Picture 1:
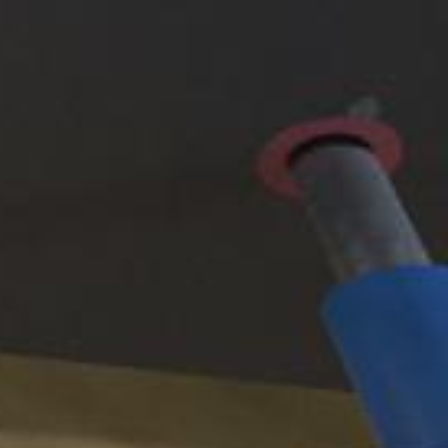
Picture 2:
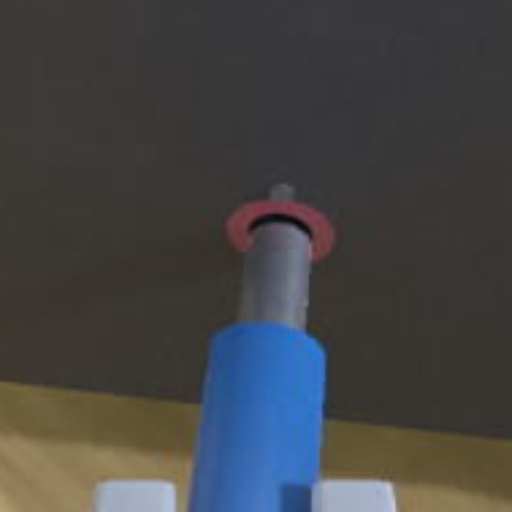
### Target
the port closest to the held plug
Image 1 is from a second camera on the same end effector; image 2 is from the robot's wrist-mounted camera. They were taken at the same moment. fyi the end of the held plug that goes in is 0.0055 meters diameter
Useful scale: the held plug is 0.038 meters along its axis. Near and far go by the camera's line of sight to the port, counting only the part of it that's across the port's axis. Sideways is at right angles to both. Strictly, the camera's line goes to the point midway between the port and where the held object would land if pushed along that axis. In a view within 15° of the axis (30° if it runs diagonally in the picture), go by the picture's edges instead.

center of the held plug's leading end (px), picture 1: x=330, y=160
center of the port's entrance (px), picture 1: x=328, y=157
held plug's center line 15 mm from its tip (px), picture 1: x=429, y=363
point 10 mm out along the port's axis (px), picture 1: x=393, y=284
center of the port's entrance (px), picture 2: x=280, y=233
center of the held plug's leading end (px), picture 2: x=280, y=235
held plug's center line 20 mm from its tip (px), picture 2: x=255, y=470
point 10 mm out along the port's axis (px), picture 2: x=269, y=338
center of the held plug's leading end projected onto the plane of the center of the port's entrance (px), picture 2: x=280, y=233
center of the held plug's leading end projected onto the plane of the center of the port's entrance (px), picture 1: x=329, y=158
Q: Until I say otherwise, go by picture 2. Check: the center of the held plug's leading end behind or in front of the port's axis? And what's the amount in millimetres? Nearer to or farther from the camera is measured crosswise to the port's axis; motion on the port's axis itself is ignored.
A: 0.0 mm
